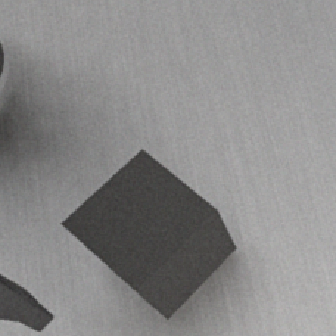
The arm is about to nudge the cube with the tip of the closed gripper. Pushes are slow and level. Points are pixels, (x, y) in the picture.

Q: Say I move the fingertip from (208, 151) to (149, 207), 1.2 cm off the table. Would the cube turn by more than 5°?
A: Yes
